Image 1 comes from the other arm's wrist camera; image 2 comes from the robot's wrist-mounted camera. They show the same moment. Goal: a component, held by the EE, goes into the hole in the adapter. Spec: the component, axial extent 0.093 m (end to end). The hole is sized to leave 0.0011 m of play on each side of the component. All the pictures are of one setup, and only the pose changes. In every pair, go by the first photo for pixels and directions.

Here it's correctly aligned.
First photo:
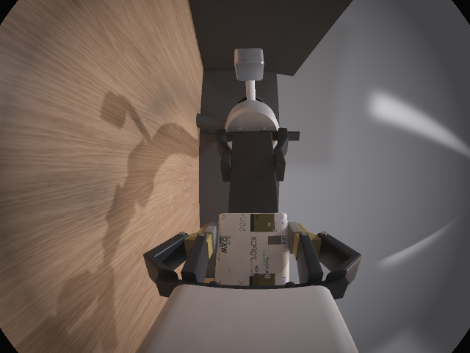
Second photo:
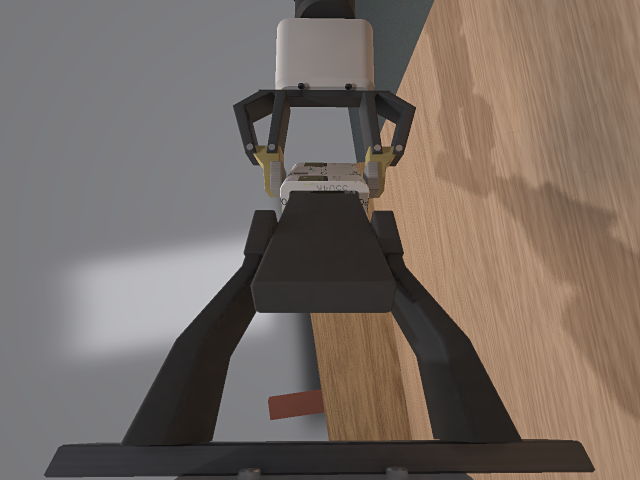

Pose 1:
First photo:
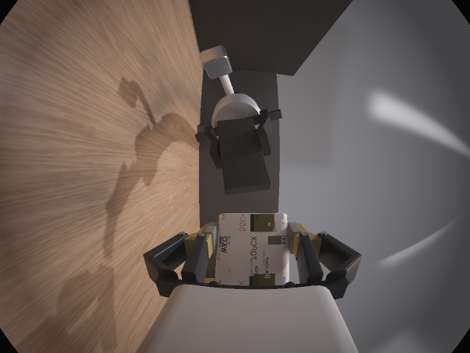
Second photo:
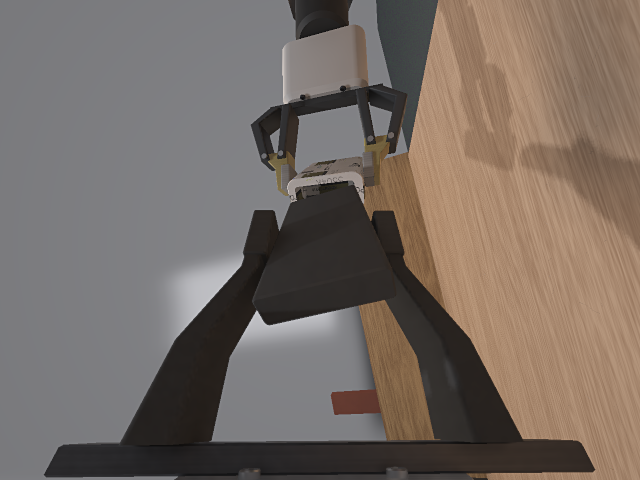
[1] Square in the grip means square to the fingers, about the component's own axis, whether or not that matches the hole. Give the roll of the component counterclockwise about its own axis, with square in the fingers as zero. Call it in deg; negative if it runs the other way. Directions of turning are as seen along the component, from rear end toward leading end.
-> 16.7
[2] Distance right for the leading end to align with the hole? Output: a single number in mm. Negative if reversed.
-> 4.6
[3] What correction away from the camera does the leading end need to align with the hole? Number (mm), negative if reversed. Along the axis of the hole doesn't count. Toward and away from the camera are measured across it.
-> 1.3

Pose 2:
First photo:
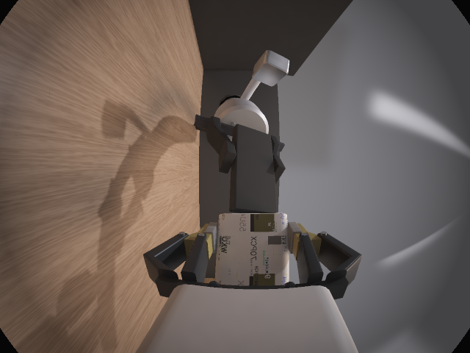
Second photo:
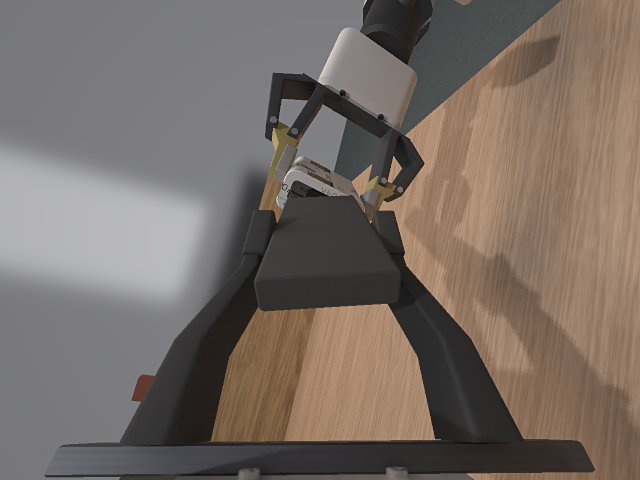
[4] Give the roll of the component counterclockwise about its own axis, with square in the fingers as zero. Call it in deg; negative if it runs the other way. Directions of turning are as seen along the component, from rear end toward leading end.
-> 2.4
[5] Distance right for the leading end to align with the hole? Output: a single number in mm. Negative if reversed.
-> -0.7

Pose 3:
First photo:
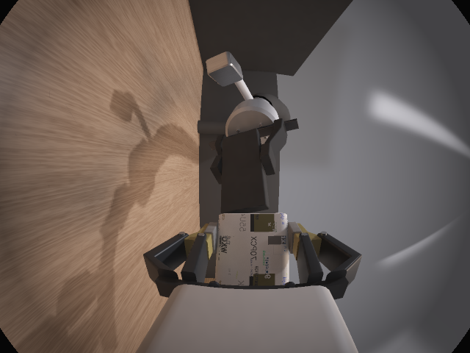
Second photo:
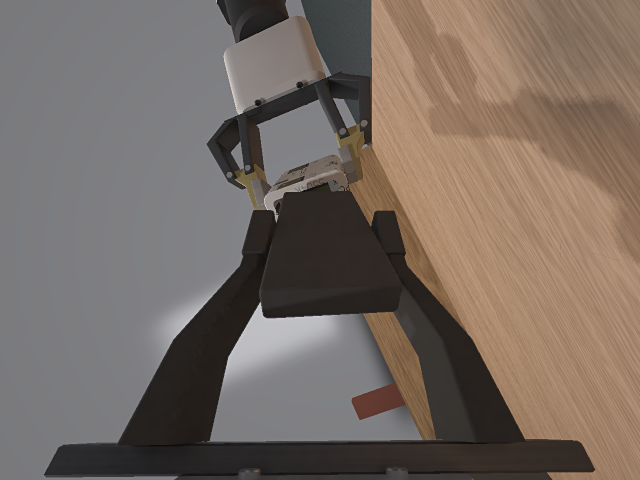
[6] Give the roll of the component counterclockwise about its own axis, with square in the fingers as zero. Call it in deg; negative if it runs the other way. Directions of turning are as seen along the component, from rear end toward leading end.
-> -0.1
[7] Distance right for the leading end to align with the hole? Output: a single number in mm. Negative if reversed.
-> 7.8
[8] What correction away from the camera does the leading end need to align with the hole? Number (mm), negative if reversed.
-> -0.9
